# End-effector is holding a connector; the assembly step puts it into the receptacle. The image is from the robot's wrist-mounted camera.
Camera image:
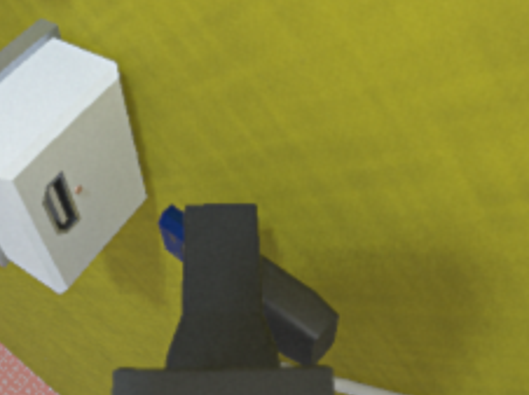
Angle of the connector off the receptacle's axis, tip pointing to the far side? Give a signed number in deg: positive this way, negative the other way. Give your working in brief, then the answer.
If it were straight, the connector would be seen about 66° from end-on
It's seen about 60° from end-on
Its back end leans 66 - 60 = 6° to the near side, so its tip points to the far side
So: +6
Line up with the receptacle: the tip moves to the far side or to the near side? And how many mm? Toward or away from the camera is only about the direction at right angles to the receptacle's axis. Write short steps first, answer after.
Tip at (168, 229), receptacle at (60, 207)
Gap along the axis ≈ 15.8 mm
Pushed straight in, it lands at (112, 198)
Its miss has a component of 40.0 px to the far side
Scale that way ≈ 2.47 px/mm
Offset = 40.0 / 2.47 = 16.2 mm
So: 16.2 mm to the near side
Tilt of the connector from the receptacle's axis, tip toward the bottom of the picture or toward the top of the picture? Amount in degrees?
7° up
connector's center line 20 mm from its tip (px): (238, 281)
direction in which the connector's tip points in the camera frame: [-0.73, -0.49, 0.46]
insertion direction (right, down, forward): [-0.83, -0.42, 0.36]
